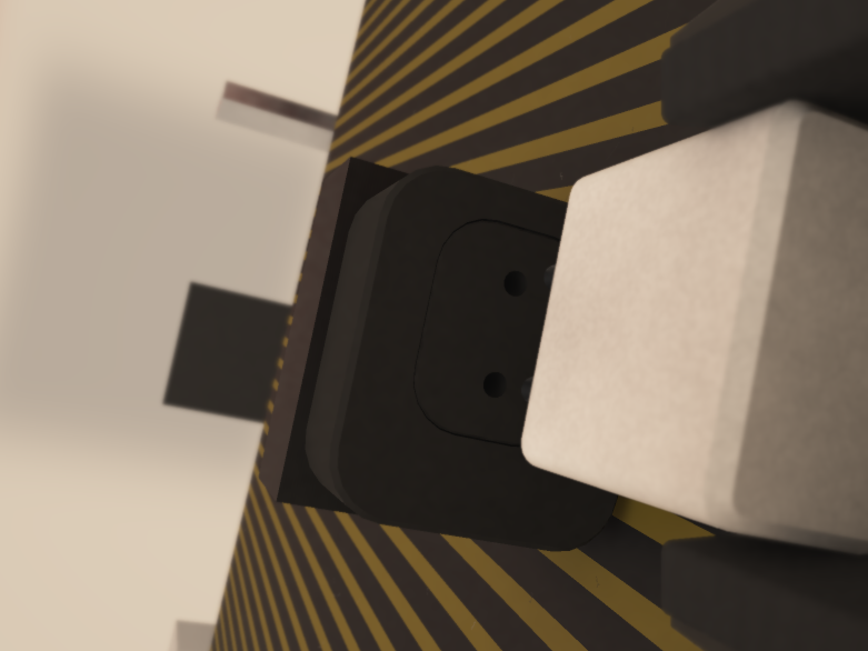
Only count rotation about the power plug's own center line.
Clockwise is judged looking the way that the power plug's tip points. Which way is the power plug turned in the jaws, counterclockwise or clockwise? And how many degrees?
13° clockwise
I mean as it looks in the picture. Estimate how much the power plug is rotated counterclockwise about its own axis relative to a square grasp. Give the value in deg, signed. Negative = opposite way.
-13
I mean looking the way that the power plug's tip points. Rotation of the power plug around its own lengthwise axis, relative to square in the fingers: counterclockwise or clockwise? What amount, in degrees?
13° clockwise
